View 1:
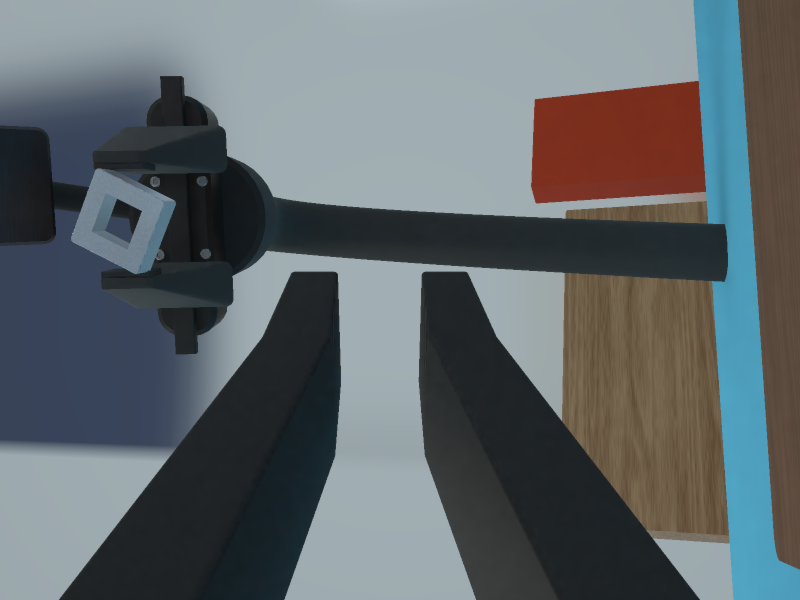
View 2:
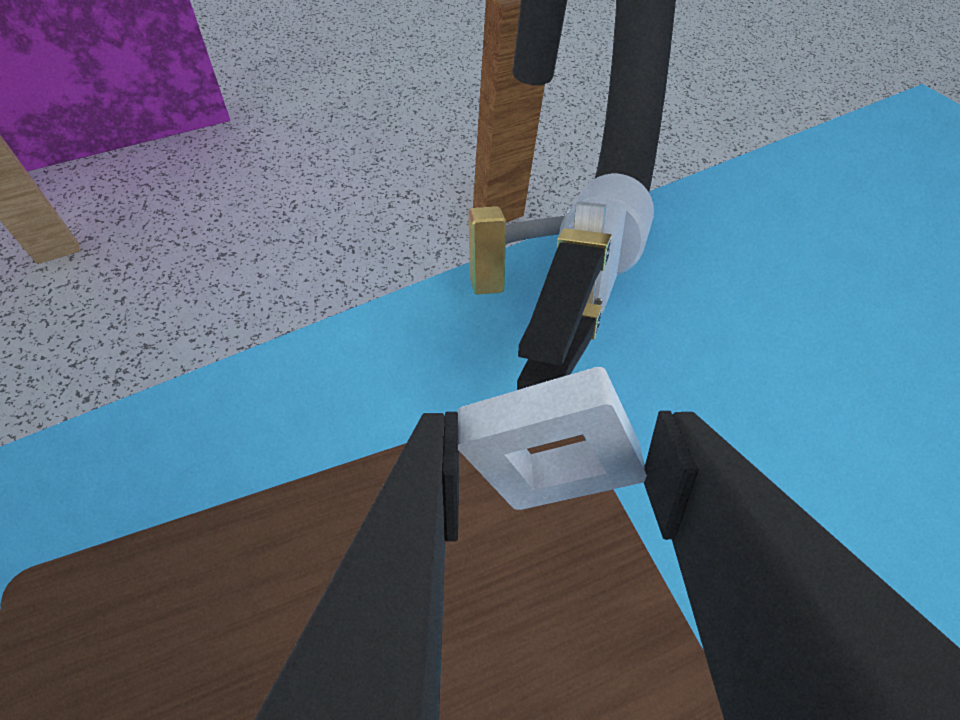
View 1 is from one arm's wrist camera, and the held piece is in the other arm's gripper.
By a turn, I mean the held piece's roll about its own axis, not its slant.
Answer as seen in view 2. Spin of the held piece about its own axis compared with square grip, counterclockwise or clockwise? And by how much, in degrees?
26.0 degrees counterclockwise

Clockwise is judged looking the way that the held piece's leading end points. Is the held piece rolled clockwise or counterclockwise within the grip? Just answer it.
Counterclockwise

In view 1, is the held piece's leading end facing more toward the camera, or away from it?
Toward

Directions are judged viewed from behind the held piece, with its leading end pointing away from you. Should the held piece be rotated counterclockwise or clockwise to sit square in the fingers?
Clockwise

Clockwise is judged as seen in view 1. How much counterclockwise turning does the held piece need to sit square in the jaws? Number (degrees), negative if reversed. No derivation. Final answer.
+26.0

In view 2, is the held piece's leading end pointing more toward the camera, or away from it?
Away
